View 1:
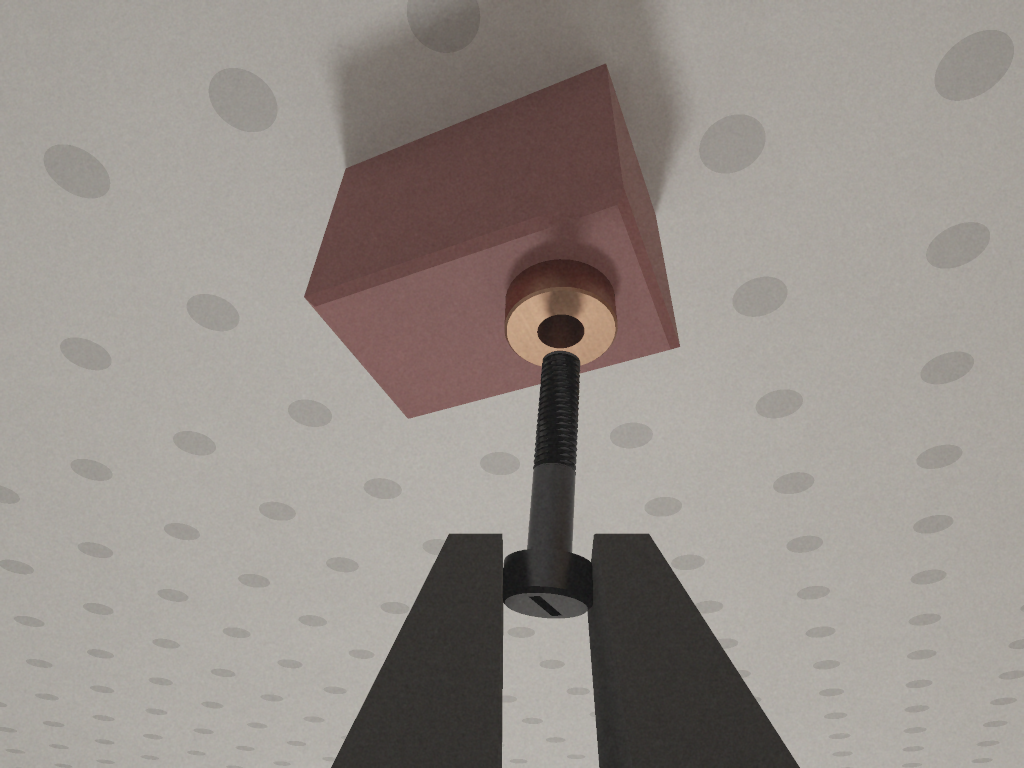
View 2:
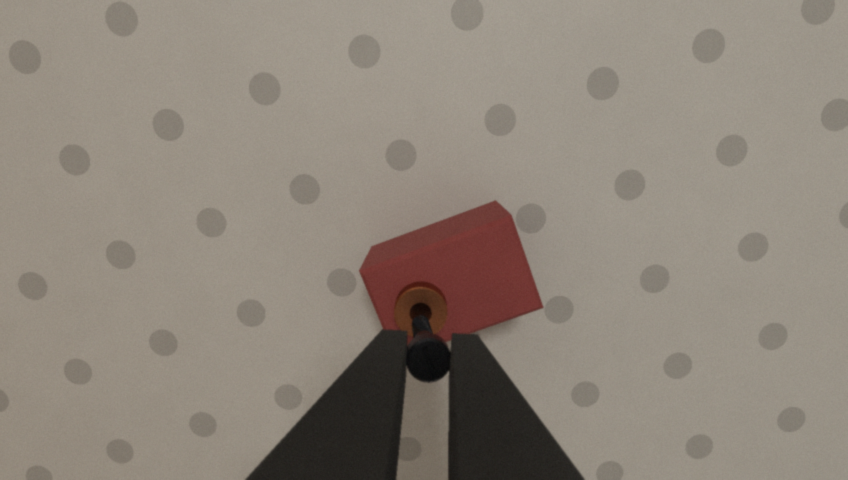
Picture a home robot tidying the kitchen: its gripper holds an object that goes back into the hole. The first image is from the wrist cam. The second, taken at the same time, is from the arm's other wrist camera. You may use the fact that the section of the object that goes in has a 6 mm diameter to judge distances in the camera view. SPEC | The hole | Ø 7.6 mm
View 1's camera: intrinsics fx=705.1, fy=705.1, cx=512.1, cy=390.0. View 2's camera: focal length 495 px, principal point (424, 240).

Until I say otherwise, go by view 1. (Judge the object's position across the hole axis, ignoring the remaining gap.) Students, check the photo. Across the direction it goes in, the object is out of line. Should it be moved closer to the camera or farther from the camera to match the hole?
Farther
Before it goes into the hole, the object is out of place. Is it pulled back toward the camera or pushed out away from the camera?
Pulled back
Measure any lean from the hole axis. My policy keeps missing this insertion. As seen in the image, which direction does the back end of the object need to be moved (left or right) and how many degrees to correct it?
Right, 4 degrees
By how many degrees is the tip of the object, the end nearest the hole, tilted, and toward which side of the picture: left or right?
4° to the right
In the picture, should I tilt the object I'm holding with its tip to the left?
Yes
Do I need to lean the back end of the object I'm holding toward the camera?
Yes.
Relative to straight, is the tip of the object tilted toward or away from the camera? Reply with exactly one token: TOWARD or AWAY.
TOWARD
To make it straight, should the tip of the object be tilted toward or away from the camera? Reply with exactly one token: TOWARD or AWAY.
AWAY
